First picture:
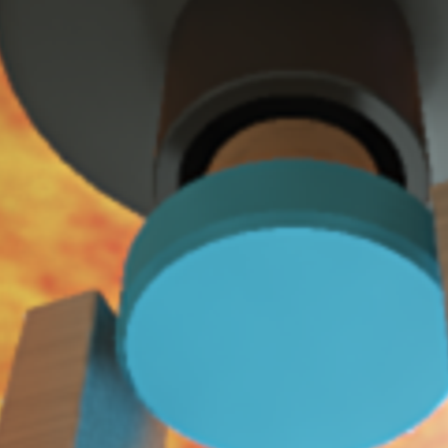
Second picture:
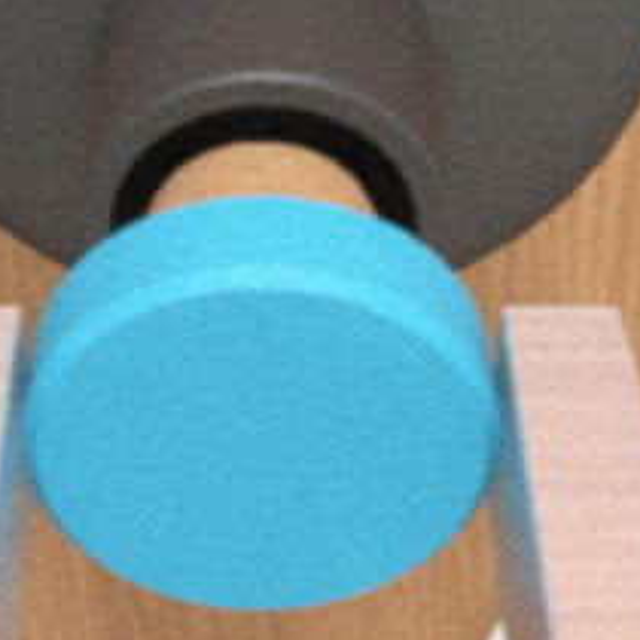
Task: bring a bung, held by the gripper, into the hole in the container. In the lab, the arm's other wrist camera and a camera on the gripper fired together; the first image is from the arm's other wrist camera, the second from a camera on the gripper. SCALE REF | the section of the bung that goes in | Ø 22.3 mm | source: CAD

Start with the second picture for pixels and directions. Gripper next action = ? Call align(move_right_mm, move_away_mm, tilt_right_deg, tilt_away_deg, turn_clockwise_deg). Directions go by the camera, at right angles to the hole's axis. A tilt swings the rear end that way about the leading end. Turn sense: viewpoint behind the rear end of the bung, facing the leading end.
align(0.2, -0.2, 0, 0, 0)
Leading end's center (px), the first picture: (292, 188)
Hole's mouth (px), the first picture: (291, 189)
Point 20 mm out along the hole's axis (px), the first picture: (292, 328)
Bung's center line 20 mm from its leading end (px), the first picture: (292, 329)
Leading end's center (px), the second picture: (261, 237)
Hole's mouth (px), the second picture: (263, 233)
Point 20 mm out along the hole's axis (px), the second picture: (262, 422)
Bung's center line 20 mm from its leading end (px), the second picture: (261, 425)
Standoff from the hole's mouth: 0 mm
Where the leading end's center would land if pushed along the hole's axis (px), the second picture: (261, 235)
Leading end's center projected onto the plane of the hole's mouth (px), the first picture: (292, 187)
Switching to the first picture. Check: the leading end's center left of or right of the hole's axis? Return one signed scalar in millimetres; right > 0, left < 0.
0
